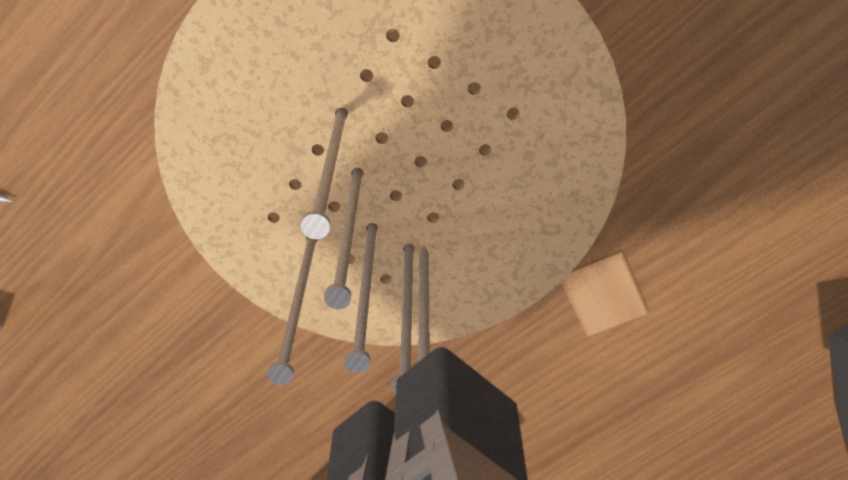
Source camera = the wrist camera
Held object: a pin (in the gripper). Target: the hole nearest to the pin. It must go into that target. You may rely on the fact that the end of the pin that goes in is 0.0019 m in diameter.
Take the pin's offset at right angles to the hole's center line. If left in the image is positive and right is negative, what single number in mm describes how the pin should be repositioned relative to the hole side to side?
-1.9 mm

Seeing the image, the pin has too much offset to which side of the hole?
The left

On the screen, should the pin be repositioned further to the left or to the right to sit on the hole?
It should be repositioned further to the right.
